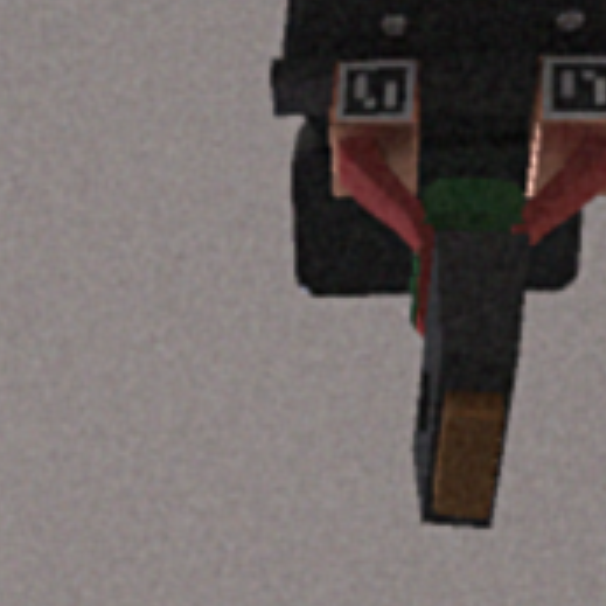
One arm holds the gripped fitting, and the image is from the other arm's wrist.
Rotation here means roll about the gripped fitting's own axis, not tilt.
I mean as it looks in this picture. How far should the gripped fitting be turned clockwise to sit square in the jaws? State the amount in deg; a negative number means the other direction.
-3
